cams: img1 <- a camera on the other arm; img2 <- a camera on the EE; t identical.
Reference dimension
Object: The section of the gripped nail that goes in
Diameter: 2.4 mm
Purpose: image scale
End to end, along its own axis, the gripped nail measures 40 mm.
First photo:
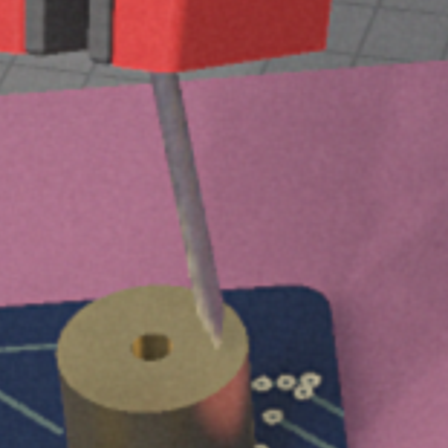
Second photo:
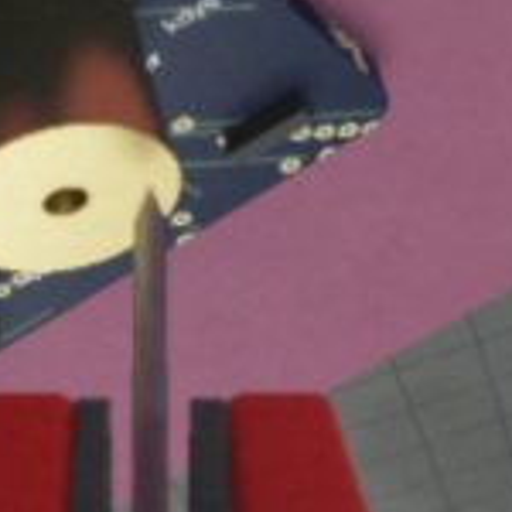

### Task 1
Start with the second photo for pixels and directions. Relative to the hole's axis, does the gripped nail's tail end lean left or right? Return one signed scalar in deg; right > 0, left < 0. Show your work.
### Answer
Tip at [150, 186]
20 mm back along its center line: [150, 408]
If it were straight, that would be at [214, 423]
The difference has a component of 59.0 px left
At about 15.31 px/mm, that's 59.0 / 15.31 = 3.9 mm
Its tail end leans asin(3.9 / 20) = 11° that way, so its tip points right
Final answer: -11
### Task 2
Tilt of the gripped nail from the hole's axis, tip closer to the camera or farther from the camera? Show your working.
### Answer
If it were straight, the gripped nail would be seen about 54° from end-on
It's seen about 46° from end-on
Its tail end leans 54 - 46 = 8° closer to the camera, so its tip points farther from the camera
Final answer: farther
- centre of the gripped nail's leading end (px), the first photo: [217, 347]
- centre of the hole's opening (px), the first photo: [151, 347]
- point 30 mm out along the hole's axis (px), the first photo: [124, 75]
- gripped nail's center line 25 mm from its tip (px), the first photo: [167, 91]
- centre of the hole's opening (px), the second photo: [66, 201]
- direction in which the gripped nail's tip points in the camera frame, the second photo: [0.00, -0.69, 0.72]
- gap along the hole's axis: 1.2 mm
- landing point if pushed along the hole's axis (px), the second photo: [146, 173]
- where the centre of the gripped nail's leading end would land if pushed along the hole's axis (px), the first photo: [218, 358]
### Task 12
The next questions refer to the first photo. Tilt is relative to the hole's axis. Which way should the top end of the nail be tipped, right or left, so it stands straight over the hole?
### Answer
It should be tipped right.
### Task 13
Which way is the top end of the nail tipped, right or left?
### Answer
It's tipped left.
